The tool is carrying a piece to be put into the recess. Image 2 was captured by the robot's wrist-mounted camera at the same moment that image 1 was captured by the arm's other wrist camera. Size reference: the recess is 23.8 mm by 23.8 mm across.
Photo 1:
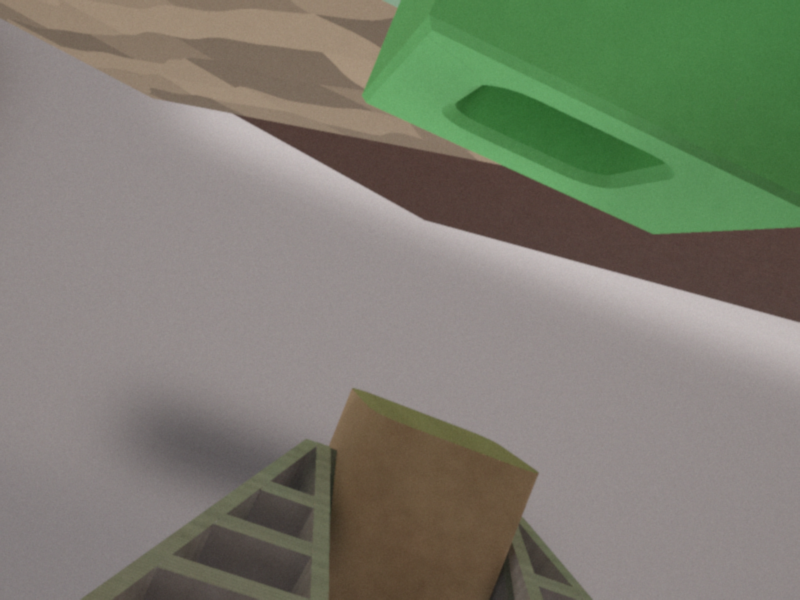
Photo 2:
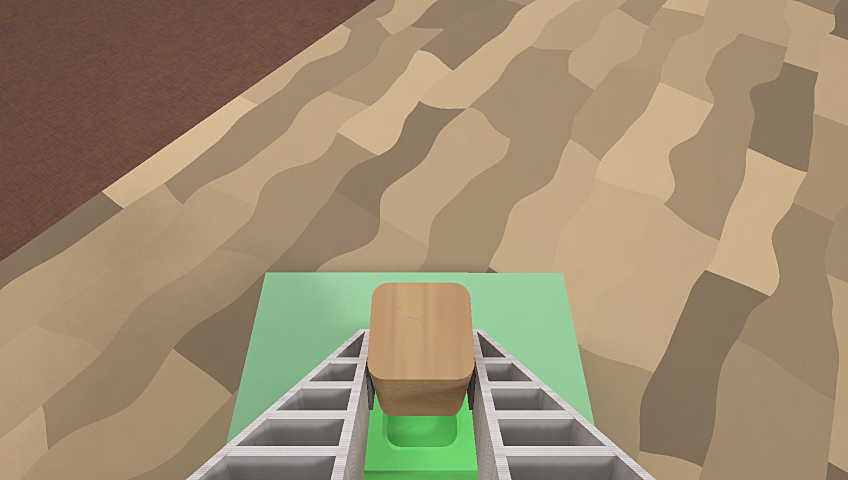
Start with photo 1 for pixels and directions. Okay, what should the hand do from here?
It's lined up and straight, so guide it straight in.
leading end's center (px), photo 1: (440,427)
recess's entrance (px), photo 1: (550,142)
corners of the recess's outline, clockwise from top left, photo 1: (443,117), (495,84), (678,171), (593,187)
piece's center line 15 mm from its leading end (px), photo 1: (395,540)
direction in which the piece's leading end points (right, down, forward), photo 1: [0.37, -0.93, 0.03]
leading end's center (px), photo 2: (421,373)
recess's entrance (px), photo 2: (421,408)
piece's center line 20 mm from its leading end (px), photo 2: (421,346)
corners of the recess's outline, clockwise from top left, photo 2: (388,373), (455,373), (458,446), (385,446)
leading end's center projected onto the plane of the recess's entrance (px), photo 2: (420,409)
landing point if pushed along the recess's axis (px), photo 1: (554,143)
